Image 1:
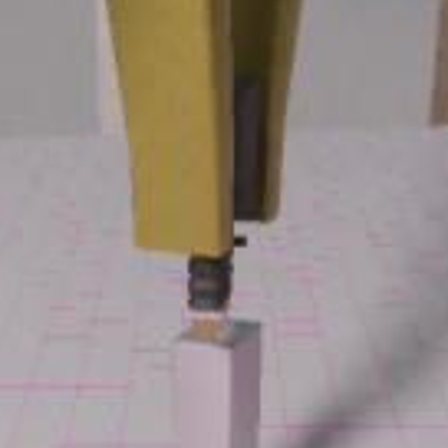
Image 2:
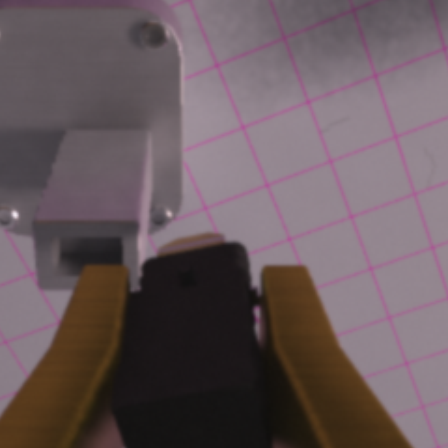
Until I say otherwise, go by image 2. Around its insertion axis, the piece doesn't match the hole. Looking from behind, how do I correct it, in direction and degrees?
Clockwise by 13°
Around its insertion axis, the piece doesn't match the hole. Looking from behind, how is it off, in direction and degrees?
Counter-clockwise by 13°
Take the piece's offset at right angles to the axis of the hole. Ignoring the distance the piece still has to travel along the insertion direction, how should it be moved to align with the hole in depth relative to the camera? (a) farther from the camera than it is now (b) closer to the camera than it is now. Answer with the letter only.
a
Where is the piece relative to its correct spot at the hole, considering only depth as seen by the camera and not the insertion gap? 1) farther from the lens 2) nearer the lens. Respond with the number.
2
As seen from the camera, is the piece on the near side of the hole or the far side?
near
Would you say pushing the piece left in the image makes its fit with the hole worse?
No
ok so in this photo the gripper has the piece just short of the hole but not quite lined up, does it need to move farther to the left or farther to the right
farther to the left
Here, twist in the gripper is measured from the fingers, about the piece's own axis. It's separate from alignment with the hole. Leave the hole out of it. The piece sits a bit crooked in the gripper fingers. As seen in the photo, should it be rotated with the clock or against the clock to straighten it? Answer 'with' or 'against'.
with
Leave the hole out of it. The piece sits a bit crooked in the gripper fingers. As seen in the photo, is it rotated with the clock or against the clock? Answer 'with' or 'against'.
against
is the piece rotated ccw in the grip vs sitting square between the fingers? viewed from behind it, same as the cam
yes
